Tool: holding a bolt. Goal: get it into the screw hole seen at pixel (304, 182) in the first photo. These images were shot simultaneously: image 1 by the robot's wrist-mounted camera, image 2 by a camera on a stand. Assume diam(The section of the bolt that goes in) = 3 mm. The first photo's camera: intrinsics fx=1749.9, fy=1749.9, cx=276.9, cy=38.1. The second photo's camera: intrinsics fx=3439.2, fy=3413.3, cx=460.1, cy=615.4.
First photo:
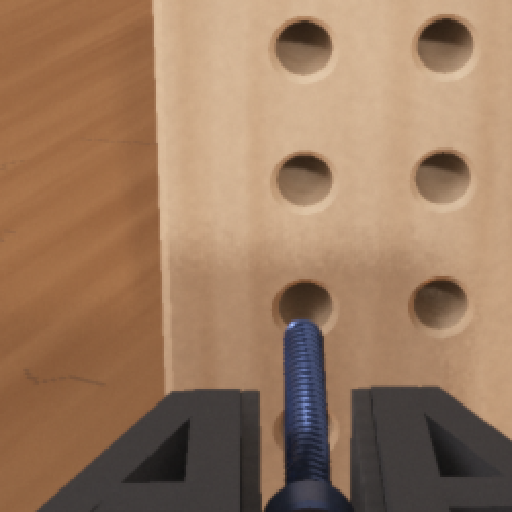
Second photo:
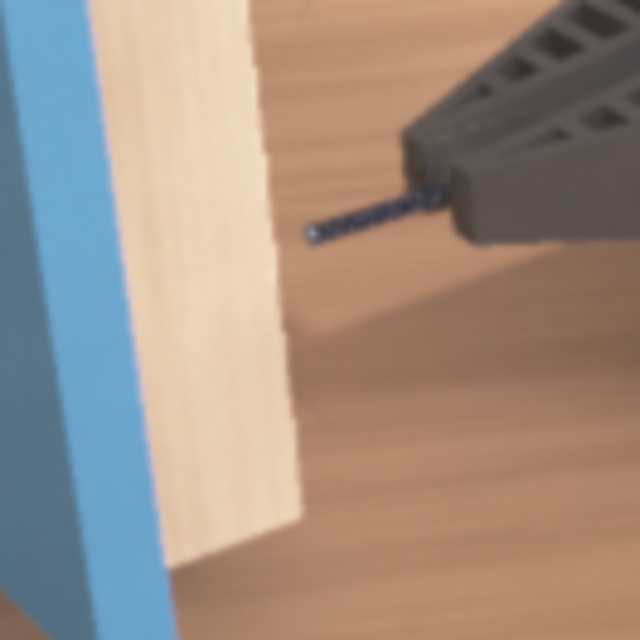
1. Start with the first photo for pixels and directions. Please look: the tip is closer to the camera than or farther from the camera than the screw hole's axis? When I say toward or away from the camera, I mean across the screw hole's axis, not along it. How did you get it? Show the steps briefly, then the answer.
The first photo: tip at [303, 335], screw hole at [304, 182]
The second photo: tip at [308, 237], screw hole at [227, 201]
Let g be the gap along the axis, d the offset away from the first photo's camera, and s the offset to the right in the first photo
s ≈ -1.0 mm
In the first photo it looks 11.1 mm out along the axis: 0.37 g + 0.93 d + 0.01 s = 11.1
In the second photo it looks 7.9 mm out along the axis: 0.92 g - 0.21 d - 0.34 s = 7.9
Solving: g = 10.0 mm, d = 8.0 mm
Answer: farther
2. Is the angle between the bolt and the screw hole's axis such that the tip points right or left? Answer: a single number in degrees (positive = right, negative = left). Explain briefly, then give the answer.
Tip at [303, 335]
20 mm back along its center line: [307, 484]
If it were straight, that would be at [312, 481]
The difference has a component of 5.4 px left
At about 16.06 px/mm, that's 5.4 / 16.06 = 0.3 mm
Its tail end leans asin(0.3 / 20) = 1° that way, so its tip points right
Answer: 1
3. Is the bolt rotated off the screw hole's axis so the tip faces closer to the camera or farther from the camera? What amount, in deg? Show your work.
If it were straight, the bolt would be seen about 27° from end-on
It's seen about 27° from end-on
Its tail end leans 27 - 27 = 0°
Answer: 0 degrees
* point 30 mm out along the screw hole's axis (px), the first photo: [320, 364]
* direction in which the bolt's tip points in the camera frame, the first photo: [0.00, -0.30, 0.95]
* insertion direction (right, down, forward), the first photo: [-0.02, -0.29, 0.96]
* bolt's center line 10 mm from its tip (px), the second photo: [377, 214]
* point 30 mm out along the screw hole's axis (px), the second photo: [437, 131]
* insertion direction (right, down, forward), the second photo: [-0.84, 0.34, -0.42]
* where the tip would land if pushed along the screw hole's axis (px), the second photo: [236, 261]
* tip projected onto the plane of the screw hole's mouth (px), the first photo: [299, 277]
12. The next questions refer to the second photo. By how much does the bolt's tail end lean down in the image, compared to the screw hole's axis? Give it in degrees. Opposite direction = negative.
1
